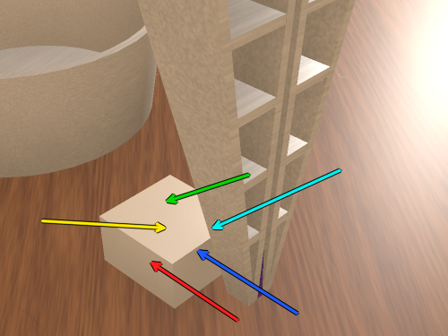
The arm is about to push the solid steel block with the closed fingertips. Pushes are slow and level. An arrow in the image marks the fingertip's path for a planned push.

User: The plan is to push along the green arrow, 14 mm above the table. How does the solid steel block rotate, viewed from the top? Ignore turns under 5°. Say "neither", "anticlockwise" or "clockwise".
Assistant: anticlockwise
